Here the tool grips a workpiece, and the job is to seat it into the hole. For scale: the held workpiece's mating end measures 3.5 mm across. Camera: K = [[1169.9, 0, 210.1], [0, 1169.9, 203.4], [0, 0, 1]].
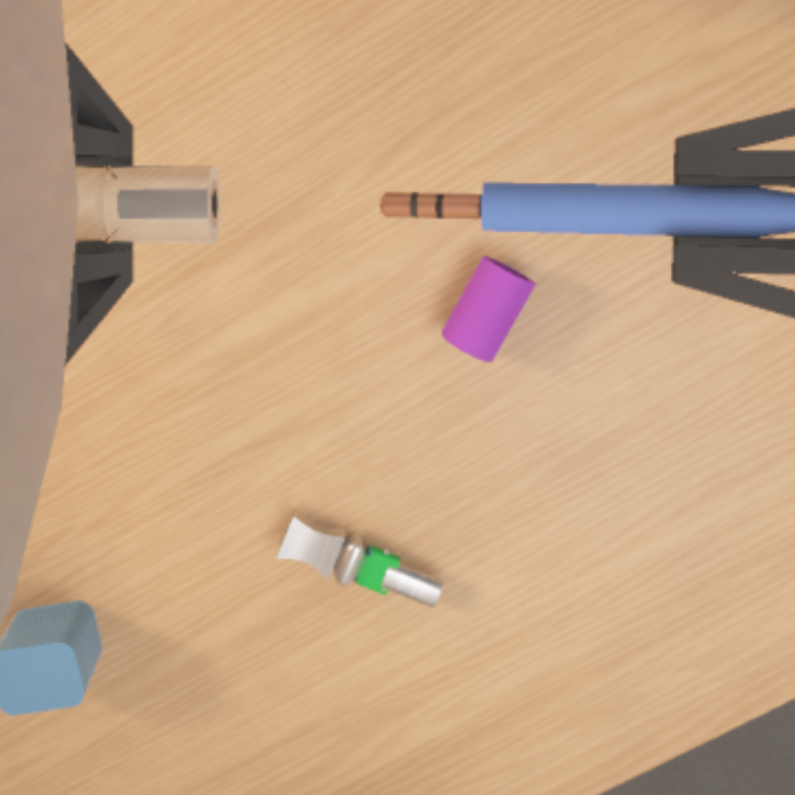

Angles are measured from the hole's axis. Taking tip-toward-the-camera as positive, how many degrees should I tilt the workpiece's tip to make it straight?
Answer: 8 degrees
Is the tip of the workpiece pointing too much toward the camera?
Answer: No
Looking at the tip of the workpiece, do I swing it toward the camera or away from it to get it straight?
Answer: Toward
